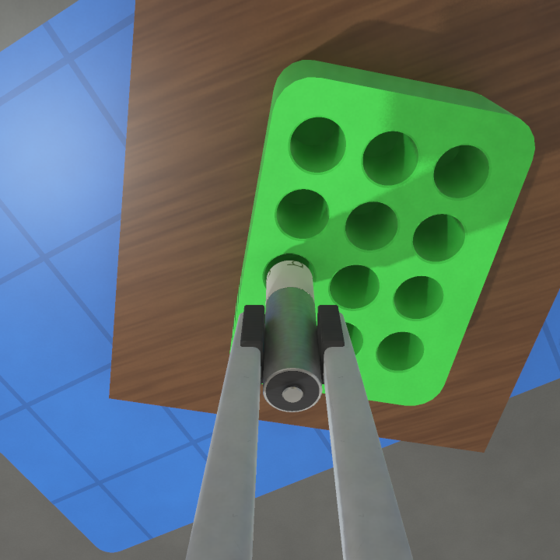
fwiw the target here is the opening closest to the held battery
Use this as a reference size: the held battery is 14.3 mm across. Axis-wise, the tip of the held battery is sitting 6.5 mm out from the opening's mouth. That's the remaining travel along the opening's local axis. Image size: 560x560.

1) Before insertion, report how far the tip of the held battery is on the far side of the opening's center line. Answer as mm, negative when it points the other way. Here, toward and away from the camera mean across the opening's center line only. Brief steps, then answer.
Leading end at (289, 279), opening at (289, 277)
Gap along the axis ≈ 6.5 mm
Pushed straight in, it lands at (289, 270)
Its miss has a component of 7.0 px to the near side
Scale that way ≈ 2.77 px/mm
Offset = 7.0 / 2.77 = 2.5 mm
Answer: -2.5
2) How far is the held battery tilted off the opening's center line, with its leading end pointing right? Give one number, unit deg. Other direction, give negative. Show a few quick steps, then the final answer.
Leading end at (289, 279)
50 mm back along its center line: (292, 391)
If it were straight, that would be at (292, 377)
The difference has a component of 0.5 px left
At about 4.21 px/mm, that's 0.5 / 4.21 = 0.1 mm
Its rear end leans asin(0.1 / 50) = 0° that way
Answer: 0
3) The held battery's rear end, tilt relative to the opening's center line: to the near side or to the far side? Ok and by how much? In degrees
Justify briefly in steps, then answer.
Leading end at (289, 279)
50 mm back along its center line: (292, 391)
If it were straight, that would be at (292, 377)
The difference has a component of 14.6 px to the far side
At about 3.39 px/mm, that's 14.6 / 3.39 = 4.3 mm
Its rear end leans asin(4.3 / 50) = 5° that way, so its leading end points to the near side
Answer: far side, 5°
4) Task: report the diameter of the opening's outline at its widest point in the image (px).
50 px
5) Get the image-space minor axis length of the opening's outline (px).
44 px
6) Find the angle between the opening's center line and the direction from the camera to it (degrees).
27°
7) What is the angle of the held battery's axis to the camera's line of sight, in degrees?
32°
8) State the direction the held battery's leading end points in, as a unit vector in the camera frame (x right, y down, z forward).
[0.00, -0.54, 0.84]
